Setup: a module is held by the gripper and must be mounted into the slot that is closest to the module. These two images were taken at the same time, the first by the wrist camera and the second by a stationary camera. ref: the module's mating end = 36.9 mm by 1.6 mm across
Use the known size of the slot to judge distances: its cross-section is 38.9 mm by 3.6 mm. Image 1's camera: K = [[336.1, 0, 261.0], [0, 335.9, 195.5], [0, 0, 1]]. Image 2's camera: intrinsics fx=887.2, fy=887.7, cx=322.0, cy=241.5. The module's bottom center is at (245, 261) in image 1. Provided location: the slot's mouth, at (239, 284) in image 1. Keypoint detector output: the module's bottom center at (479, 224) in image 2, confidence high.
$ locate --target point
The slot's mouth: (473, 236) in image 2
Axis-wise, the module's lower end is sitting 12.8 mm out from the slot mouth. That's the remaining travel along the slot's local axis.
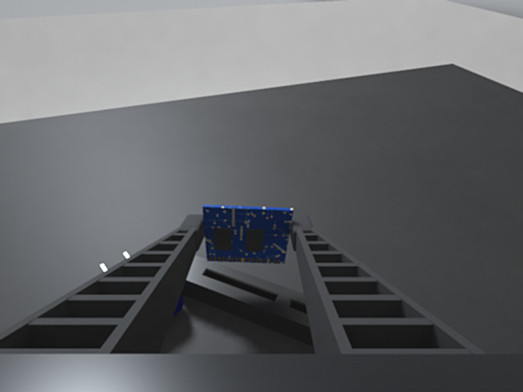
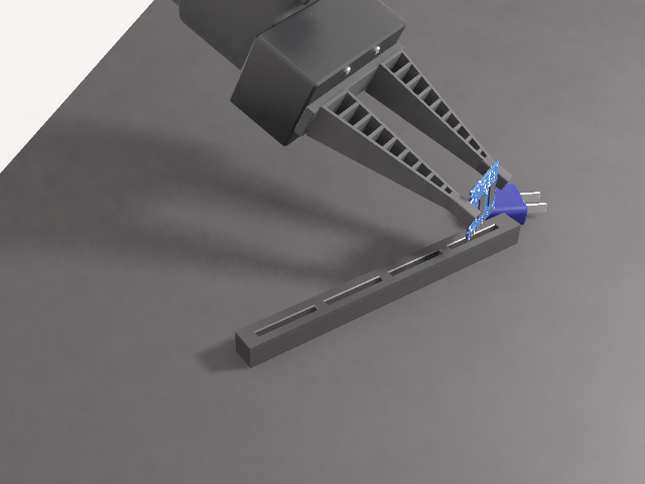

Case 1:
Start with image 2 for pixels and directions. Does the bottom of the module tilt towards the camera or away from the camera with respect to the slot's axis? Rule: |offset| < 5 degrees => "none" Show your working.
Bottom at (479, 224)
30 mm back along its center line: (483, 184)
If it were straight, that would be at (486, 183)
The difference has a component of 0.6 px towards the camera
At about 0.95 px/mm, that's 0.6 / 0.95 = 0.6 mm
Its tail end leans asin(0.6 / 30) = 1° that way, so its bottom points away from the camera
Final answer: none
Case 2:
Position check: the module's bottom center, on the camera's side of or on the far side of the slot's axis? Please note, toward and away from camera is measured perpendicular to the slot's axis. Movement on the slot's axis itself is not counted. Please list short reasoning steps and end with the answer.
Image 2: bottom at (479, 224), slot at (473, 236)
Image 1: bottom at (245, 261), slot at (239, 284)
Let g be the gap along the axis, d the offset away from image 2's camera, and s the offset to the right in image 2
s ≈ 2.7 mm
In image 2 it looks 7.6 mm out along the axis: 0.8 g + 0.6 d = 7.6
In image 1 it looks 3.4 mm across the axis (right is positive): -0.97 d - 0.26 s = 3.4
Solving: g = 12.7 mm, d = -4.2 mm
Final answer: camera's side
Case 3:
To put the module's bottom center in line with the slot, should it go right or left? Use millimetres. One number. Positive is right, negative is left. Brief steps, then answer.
Bottom at (479, 224), slot at (473, 236)
Gap along the axis ≈ 12.8 mm
Pushed straight in, it lands at (477, 241)
Its miss has a component of 4.4 px right
Scale that way ≈ 1.64 px/mm
Offset = 4.4 / 1.64 = 2.7 mm
Final answer: -2.7
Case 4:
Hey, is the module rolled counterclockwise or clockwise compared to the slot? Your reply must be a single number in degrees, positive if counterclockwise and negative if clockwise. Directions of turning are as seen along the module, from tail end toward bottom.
23
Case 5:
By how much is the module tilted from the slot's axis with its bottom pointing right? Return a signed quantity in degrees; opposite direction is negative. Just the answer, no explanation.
3
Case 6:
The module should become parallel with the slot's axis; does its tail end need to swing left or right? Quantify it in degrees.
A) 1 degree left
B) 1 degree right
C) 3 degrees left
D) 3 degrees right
D
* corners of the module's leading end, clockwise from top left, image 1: (207, 258), (284, 261), (284, 264), (206, 261)
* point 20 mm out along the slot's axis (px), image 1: (238, 257)
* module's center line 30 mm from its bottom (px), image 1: (247, 217)
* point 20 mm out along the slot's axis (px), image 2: (477, 210)
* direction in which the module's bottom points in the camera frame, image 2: [0.04, 0.78, 0.63]
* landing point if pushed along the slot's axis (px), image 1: (246, 277)
